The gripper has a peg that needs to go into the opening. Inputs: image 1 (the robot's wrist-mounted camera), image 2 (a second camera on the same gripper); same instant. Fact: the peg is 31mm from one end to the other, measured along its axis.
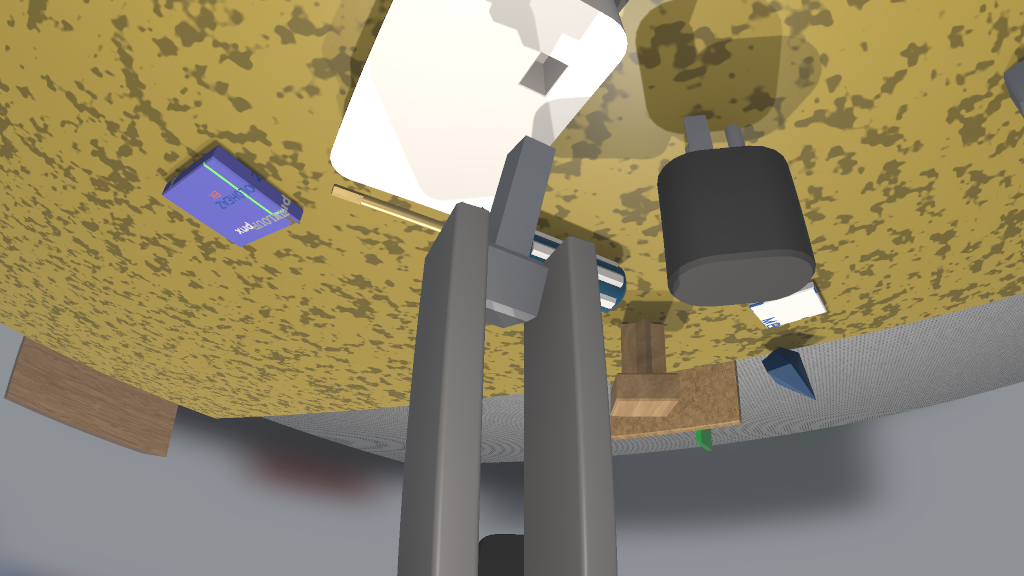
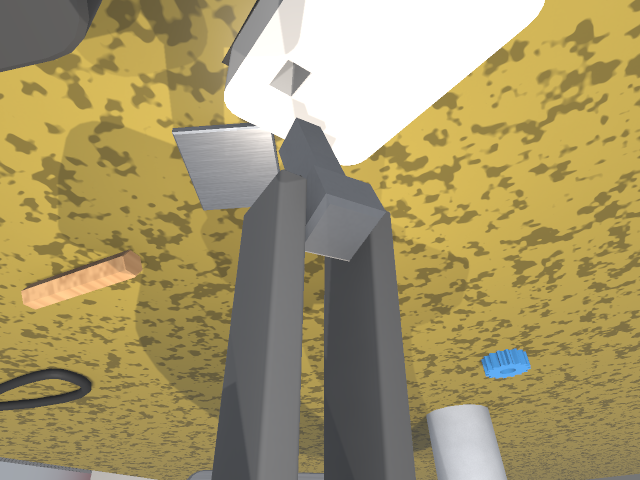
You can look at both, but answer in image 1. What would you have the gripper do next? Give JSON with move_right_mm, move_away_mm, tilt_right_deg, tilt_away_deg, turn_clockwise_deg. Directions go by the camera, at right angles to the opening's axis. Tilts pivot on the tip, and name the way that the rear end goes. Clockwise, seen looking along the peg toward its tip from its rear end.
{"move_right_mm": 3.1, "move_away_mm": -2.4, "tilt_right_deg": 15, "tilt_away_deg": -16, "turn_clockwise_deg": 4}
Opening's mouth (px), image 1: (543, 75)
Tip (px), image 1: (530, 151)
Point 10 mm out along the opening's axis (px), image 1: (545, 102)
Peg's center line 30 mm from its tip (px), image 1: (487, 309)
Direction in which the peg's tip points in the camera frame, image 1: [0.24, -0.93, 0.29]
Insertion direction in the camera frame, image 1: [0.01, -0.82, 0.57]
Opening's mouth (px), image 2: (289, 79)
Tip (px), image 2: (299, 139)
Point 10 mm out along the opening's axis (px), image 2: (287, 108)
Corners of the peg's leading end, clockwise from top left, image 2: (296, 117), (320, 126), (302, 159), (278, 151)
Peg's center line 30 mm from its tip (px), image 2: (338, 230)
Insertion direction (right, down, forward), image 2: [0.01, -0.86, 0.51]
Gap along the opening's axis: 21.7 mm
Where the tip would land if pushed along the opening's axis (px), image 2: (302, 71)
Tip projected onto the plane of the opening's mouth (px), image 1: (529, 84)
